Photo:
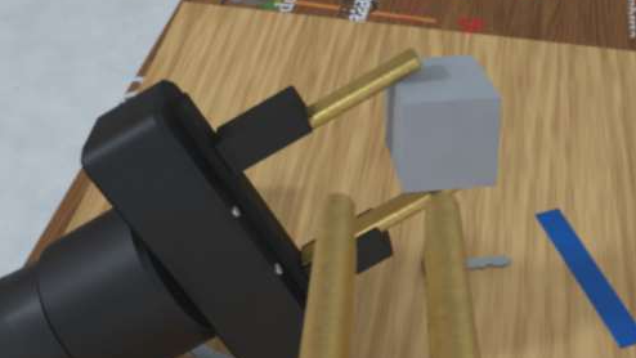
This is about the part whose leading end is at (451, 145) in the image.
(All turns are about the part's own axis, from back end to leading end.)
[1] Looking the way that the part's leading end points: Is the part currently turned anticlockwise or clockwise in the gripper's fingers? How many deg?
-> Anticlockwise, 28.7°
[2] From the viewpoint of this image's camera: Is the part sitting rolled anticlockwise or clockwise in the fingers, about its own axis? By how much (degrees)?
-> Clockwise, 28.7°
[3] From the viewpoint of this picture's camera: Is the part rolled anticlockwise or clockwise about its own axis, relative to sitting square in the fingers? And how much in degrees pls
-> Clockwise, 28.7°
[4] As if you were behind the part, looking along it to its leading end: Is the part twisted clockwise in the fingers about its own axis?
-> No
